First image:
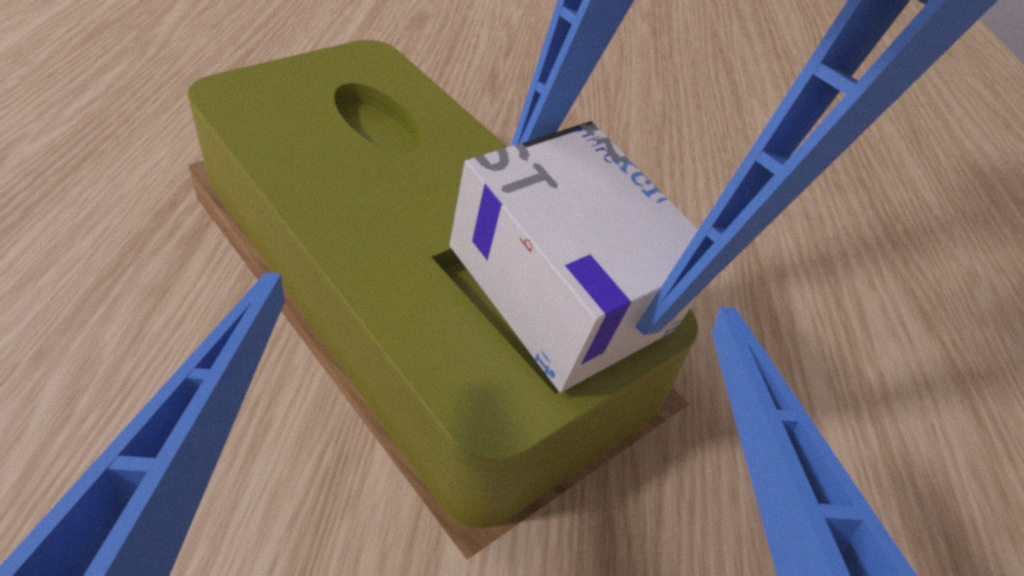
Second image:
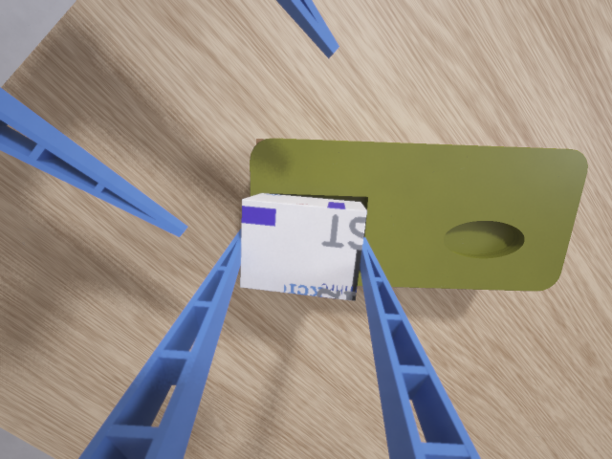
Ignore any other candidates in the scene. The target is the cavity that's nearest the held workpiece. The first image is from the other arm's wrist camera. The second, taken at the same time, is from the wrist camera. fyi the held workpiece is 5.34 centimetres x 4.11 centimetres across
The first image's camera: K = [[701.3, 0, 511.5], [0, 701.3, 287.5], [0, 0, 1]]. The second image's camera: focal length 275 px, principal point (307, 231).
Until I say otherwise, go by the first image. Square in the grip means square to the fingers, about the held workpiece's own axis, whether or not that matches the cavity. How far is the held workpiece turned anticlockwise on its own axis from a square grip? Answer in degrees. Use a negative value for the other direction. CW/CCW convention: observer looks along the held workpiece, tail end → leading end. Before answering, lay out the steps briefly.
Across its leading end, its midline runs from (508, 223) to (620, 360)
Square in the fingers, that would run from (508, 223) to (620, 360)
So it's rolled about 0°
Answer: 0
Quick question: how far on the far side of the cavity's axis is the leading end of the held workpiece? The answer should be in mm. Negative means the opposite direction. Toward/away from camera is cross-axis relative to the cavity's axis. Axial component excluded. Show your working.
The first image: leading end at (561, 287), cavity at (550, 289)
The second image: leading end at (307, 234), cavity at (315, 234)
Let g be the gap along the axis, d the offset away from the first image's camera, and s the offset to the right in the first image
s ≈ 2.8 mm
In the first image it looks 1.0 mm out along the axis: 0.69 g + 0.72 d - 0.01 s = 1.0
In the second image it looks -0.5 mm out along the axis: 0.24 g + 0.84 d + 0.48 s = -0.5
Solving: g = 5.4 mm, d = -3.7 mm
Answer: -3.7
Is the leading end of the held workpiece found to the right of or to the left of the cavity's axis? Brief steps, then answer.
Leading end at (561, 287), cavity at (550, 289)
Gap along the axis ≈ 5.3 mm
Pushed straight in, it lands at (558, 300)
Its miss has a component of 9.6 px to the right
Scale that way ≈ 3.48 px/mm
Offset = 9.6 / 3.48 = 2.8 mm
Answer: Right
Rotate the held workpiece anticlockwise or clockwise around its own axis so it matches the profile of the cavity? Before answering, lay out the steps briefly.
Across its leading end, its midline runs from (508, 223) to (620, 360)
Matched to the cavity, that would run from (505, 224) to (623, 358)
So it's rolled about 2° clockwise
Answer: Anticlockwise
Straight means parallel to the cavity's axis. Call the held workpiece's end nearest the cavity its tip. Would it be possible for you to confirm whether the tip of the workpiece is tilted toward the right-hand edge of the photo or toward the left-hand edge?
It is tilted toward the left-hand edge.
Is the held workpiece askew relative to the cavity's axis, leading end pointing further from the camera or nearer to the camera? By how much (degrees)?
4 degrees further
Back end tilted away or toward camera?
toward
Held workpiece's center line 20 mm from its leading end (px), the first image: (579, 241)
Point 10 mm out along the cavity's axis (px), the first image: (556, 264)
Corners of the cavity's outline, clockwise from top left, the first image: (430, 256), (547, 206), (674, 322), (555, 394)
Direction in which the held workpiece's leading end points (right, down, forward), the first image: [-0.19, 0.60, 0.78]
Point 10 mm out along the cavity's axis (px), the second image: (315, 238)
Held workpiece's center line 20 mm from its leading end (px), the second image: (303, 243)
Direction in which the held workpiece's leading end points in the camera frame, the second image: [0.11, -0.22, 0.97]
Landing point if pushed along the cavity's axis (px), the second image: (307, 232)
